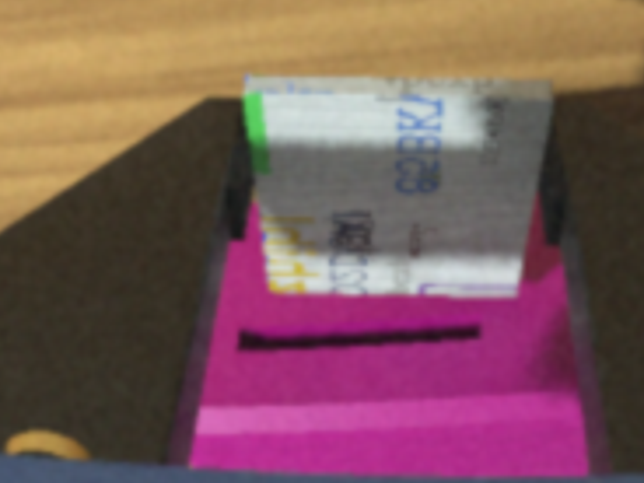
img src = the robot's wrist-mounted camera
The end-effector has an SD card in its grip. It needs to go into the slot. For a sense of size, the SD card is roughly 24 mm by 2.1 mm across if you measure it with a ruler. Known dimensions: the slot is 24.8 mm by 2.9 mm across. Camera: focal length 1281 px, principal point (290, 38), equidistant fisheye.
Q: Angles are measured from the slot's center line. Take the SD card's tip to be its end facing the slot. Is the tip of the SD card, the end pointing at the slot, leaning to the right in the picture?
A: No

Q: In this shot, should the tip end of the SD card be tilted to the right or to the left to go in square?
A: It should be tilted to the right.

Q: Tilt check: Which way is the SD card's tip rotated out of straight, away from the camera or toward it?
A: The tip is rotated 6.9° away from the camera.

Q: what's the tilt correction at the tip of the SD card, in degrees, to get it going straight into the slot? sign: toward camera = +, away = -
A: +6.9°

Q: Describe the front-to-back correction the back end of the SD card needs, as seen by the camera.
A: Leaning away from the camera

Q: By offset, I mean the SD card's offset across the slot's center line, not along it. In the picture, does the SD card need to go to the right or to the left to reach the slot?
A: It needs to go to the left.

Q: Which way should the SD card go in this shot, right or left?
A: It should go left.

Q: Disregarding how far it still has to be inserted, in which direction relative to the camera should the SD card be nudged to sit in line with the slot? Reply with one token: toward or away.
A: toward

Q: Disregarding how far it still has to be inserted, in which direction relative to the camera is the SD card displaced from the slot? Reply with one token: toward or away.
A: away

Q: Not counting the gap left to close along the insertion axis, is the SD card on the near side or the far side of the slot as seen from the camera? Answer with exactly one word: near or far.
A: far
